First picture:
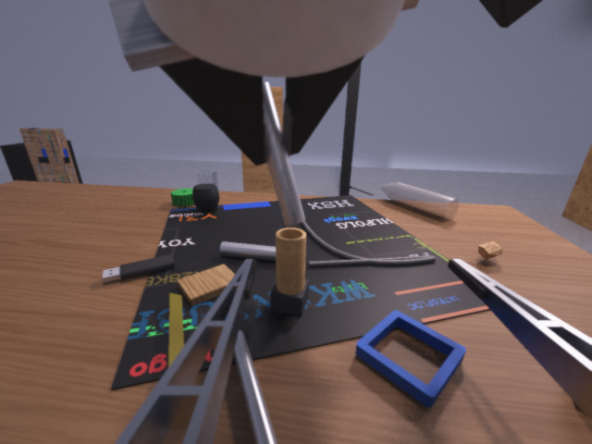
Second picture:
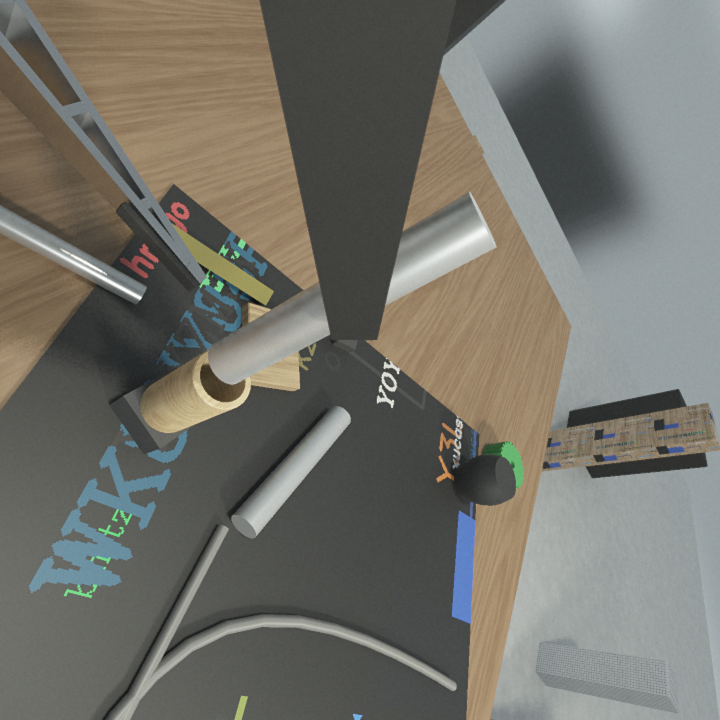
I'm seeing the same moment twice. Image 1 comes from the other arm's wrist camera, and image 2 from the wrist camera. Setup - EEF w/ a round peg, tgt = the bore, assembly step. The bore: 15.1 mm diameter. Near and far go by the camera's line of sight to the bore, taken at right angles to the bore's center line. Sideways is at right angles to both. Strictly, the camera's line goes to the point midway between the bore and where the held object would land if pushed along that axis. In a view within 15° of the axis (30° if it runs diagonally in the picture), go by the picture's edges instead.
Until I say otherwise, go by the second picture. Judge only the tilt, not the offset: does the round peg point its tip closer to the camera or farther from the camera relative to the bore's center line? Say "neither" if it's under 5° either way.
Closer
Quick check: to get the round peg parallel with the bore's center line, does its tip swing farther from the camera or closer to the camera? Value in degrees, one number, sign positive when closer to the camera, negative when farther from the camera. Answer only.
-16
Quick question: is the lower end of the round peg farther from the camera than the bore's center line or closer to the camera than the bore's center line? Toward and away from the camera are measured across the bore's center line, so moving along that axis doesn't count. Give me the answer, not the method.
Closer
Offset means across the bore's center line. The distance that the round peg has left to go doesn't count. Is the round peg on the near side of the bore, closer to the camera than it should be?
Yes
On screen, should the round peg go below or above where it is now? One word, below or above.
below
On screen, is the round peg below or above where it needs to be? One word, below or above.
above
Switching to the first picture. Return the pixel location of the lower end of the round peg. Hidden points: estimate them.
[295, 221]
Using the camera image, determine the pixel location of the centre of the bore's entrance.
[290, 233]
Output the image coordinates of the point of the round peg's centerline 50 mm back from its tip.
[271, 137]
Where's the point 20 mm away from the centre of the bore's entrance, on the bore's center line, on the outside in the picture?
[291, 203]
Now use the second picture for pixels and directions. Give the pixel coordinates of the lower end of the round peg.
[226, 363]
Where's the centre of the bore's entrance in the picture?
[223, 378]
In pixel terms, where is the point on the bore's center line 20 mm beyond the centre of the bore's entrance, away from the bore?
[260, 359]
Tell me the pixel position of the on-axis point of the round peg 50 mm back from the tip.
[376, 279]
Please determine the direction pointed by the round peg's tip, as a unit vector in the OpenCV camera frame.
[-0.82, 0.39, 0.42]
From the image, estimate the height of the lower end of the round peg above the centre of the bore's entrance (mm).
10.4 mm
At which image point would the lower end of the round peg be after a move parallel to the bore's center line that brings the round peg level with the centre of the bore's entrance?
[208, 373]
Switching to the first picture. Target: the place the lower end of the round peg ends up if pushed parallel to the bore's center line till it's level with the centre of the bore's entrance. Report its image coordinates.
[294, 236]
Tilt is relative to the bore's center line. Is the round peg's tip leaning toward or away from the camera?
It's leaning toward the camera.
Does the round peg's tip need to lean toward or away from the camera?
It needs to lean away from the camera.
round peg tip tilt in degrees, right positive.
16
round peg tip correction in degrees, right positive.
-16
